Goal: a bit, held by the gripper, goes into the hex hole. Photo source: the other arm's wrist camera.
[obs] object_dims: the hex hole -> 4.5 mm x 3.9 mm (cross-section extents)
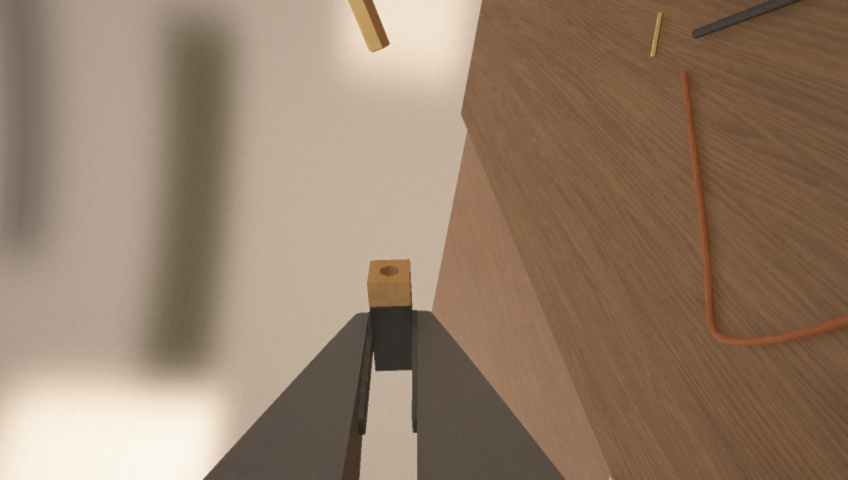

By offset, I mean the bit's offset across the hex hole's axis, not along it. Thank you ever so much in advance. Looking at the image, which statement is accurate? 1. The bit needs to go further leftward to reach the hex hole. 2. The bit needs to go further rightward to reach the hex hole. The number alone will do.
1
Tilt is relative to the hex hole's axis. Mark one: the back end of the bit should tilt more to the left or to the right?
right
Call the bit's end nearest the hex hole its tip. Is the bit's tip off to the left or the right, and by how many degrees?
The right, 20°
